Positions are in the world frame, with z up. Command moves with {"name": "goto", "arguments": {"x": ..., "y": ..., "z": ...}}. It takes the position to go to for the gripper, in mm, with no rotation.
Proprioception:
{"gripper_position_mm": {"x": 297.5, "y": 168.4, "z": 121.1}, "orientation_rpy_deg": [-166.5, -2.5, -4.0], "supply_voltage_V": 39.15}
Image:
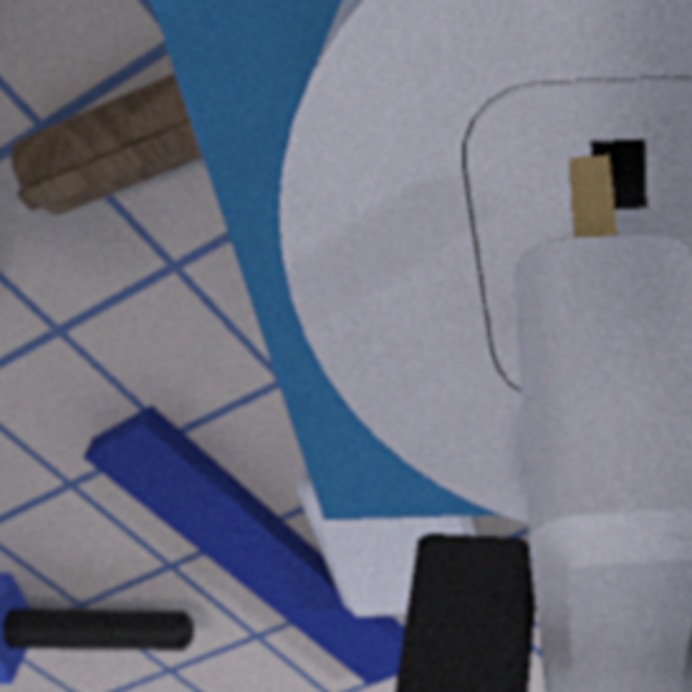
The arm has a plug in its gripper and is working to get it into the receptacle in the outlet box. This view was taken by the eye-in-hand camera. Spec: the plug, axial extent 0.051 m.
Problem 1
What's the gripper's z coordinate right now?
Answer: 121.1
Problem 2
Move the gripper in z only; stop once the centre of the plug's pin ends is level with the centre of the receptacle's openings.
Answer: {"name": "goto", "arguments": {"x": 297.5, "y": 168.4, "z": 116.1}}
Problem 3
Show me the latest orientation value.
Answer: [-166.5, -2.5, -4.0]
